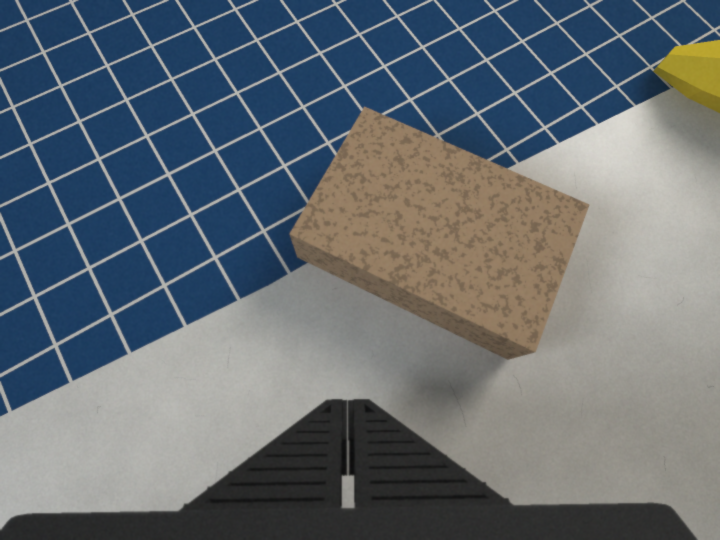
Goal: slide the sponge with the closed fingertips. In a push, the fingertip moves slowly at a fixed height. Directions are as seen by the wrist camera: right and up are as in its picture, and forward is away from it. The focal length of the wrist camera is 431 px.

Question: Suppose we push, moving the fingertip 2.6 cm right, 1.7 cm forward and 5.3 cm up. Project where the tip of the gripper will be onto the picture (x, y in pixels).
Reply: (420, 253)

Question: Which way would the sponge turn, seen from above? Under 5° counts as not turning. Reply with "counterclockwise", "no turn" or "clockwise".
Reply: no turn

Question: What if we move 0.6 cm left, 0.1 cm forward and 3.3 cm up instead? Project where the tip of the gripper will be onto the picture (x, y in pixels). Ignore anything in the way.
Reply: (330, 315)

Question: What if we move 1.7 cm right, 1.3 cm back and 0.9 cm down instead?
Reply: (403, 464)

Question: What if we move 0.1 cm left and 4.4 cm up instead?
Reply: (345, 279)

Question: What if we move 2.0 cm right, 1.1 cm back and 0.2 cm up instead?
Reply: (413, 422)

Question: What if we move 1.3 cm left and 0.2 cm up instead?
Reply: (307, 409)

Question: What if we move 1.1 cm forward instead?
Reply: (348, 406)
